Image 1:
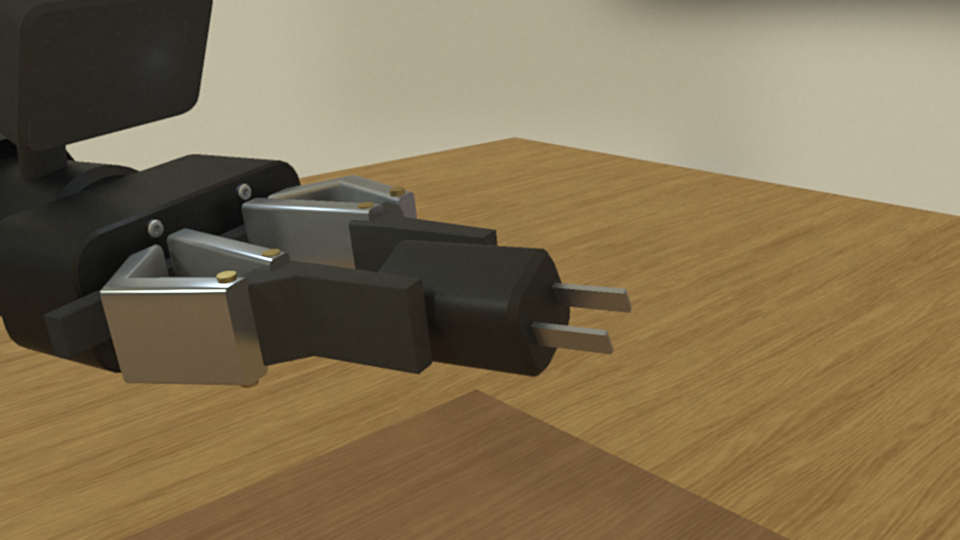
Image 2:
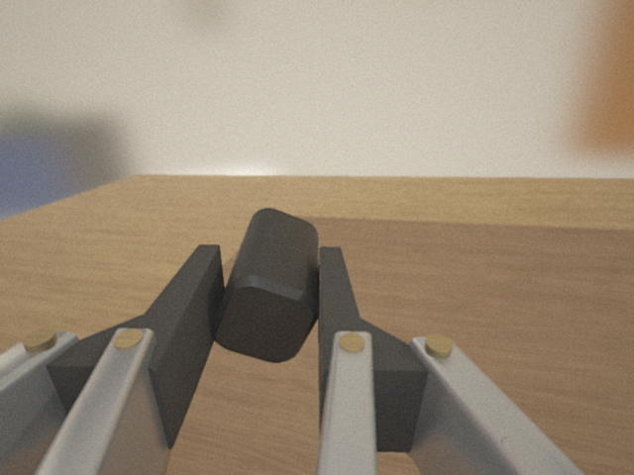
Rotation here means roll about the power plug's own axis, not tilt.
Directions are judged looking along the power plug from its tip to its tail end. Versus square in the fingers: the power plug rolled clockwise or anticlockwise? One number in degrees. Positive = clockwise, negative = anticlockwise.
-23
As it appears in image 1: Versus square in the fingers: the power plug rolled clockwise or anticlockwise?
Anticlockwise
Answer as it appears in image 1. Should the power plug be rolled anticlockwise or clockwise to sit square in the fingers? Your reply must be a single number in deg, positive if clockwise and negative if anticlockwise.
23
